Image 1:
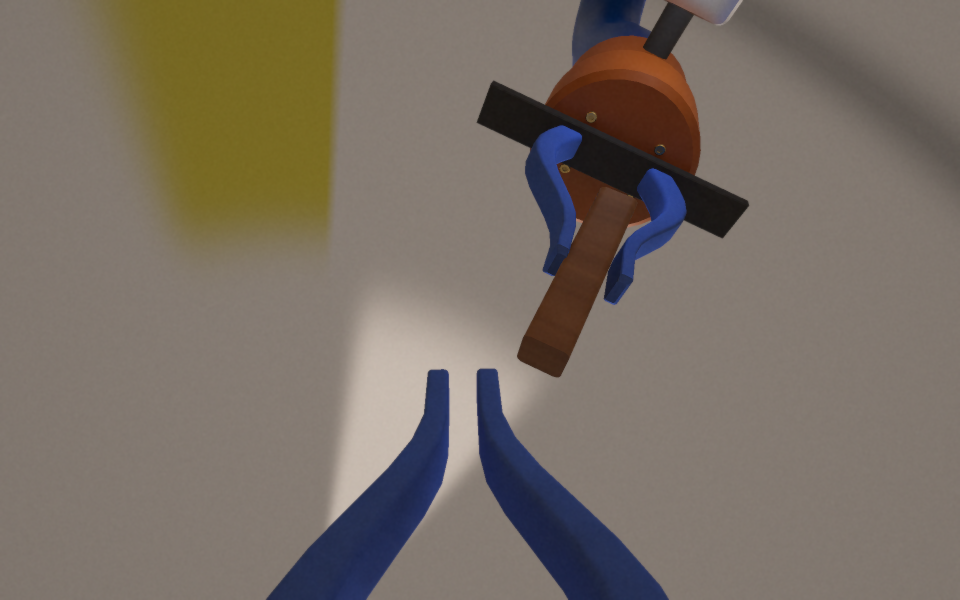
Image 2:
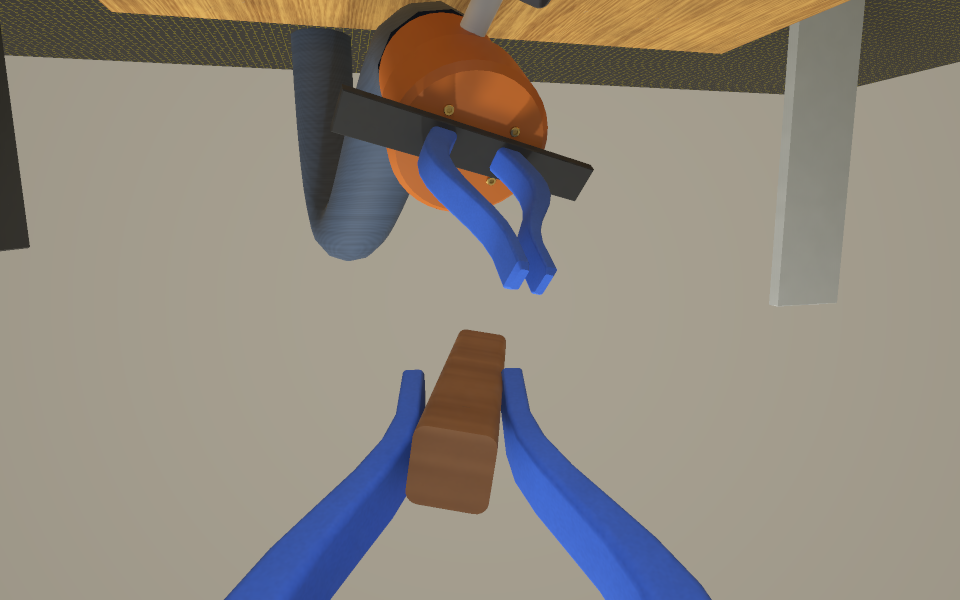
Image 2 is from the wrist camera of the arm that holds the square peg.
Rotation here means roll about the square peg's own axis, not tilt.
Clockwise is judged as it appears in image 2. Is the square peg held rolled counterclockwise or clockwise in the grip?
Clockwise
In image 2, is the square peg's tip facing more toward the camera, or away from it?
Away
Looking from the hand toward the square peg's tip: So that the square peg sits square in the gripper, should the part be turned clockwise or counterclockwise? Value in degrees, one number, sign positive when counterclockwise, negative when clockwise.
9
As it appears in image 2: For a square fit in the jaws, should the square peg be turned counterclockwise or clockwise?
Counterclockwise
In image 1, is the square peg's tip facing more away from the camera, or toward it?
Toward
